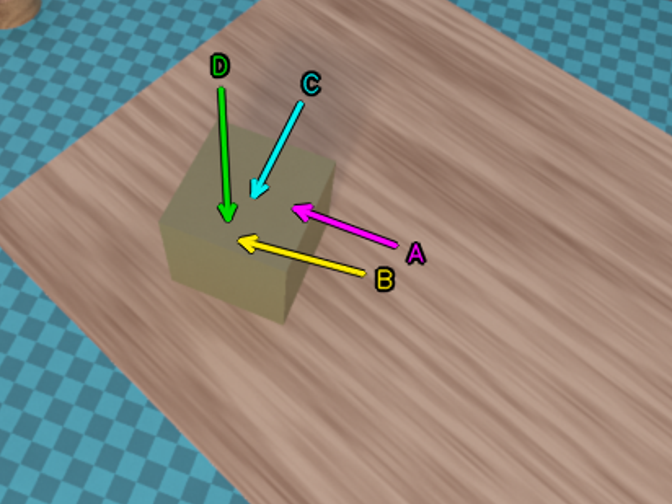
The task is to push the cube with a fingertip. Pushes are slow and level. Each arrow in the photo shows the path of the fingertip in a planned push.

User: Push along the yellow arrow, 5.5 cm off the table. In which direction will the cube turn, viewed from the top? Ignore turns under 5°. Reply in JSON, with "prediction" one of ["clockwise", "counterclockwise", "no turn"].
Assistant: {"prediction": "clockwise"}
